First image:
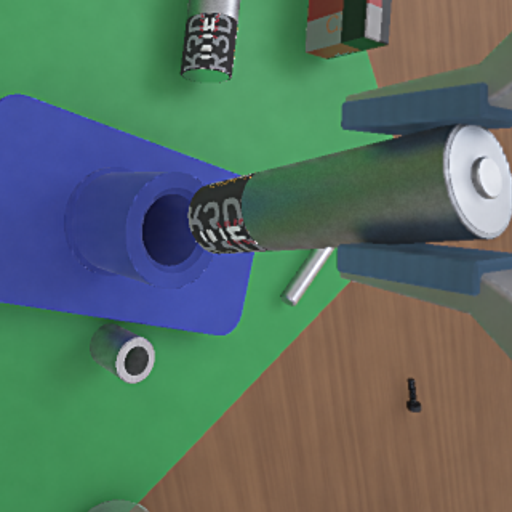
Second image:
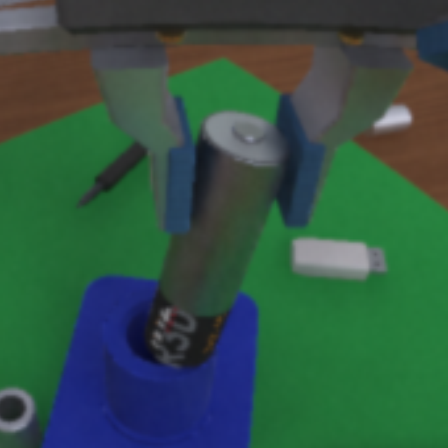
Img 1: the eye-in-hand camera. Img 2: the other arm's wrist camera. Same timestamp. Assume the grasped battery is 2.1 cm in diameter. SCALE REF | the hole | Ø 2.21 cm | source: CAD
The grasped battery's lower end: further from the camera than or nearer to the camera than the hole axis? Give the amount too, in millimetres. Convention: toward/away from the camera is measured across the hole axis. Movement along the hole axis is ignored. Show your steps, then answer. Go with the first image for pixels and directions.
The first image: tip at (216, 218), hole at (175, 230)
The second image: tip at (179, 339), hole at (161, 330)
Let g be the gap along the axis, d the offset away from the first image's camera, and s the offset downward in the first image
s ≈ -5.0 mm
In the first image it looks 11.2 mm out along the axis: 0.62 g + 0.78 d + 0.02 s = 11.2
In the second image it looks -2.3 mm out along the axis: 0.61 g - 0.79 d - 0.02 s = -2.3
Solving: g = 7.3 mm, d = 8.7 mm
So: further, 8.7 mm
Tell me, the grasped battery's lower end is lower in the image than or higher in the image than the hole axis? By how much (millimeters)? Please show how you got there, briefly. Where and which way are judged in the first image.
Tip at (216, 218), hole at (175, 230)
Gap along the axis ≈ 7.3 mm
Pushed straight in, it lands at (199, 216)
Its miss has a component of 16.5 px toward the top of the picture
Scale that way ≈ 3.27 px/mm
Offset = 16.5 / 3.27 = 5.0 mm
So: higher, 5.0 mm
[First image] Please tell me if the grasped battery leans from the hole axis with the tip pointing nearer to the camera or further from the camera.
further
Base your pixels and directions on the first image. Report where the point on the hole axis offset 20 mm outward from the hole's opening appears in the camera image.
(222, 237)
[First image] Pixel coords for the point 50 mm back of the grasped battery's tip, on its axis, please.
(373, 194)
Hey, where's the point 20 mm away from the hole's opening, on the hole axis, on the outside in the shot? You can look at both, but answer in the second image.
(164, 287)
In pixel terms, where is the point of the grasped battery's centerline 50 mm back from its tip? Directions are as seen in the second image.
(225, 205)
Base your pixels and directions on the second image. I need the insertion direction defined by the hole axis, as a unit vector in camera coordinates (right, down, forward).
[0.02, 0.65, 0.76]
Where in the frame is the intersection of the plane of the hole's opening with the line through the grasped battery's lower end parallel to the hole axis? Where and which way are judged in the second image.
(178, 354)
